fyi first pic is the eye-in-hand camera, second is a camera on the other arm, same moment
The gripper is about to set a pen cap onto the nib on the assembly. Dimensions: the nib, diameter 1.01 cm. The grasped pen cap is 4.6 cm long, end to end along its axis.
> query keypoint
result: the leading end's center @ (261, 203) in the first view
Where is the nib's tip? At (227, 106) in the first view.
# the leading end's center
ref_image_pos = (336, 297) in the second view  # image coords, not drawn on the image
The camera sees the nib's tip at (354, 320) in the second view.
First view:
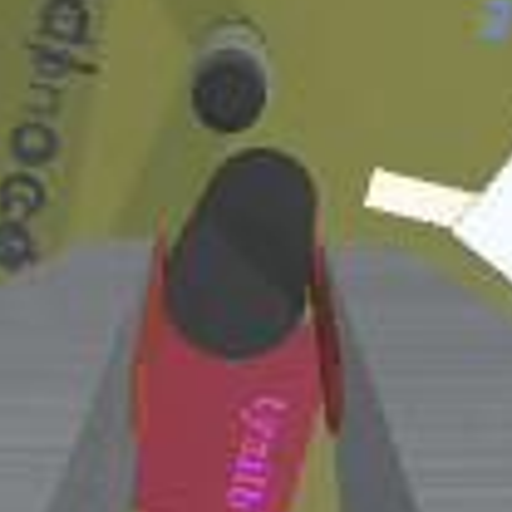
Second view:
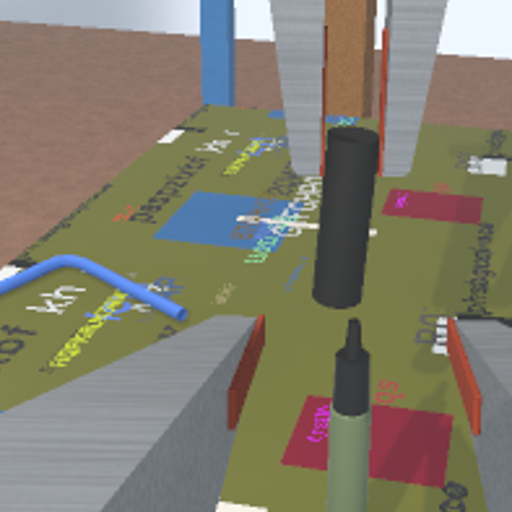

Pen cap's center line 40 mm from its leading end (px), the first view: (238, 274)
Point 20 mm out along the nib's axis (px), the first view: (225, 126)
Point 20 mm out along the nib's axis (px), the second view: (357, 250)
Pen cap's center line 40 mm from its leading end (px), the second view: (351, 157)
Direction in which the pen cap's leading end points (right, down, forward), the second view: [-0.10, 0.92, 0.37]
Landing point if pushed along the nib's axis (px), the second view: (336, 299)
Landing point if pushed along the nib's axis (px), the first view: (261, 202)
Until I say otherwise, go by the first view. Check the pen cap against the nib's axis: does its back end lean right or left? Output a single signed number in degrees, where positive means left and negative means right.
3.6
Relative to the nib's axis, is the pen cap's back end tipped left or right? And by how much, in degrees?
Left, 3.6°
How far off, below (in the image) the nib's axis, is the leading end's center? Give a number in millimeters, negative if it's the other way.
11.5
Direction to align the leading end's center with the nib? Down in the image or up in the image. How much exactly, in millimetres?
Up, 11.5 mm
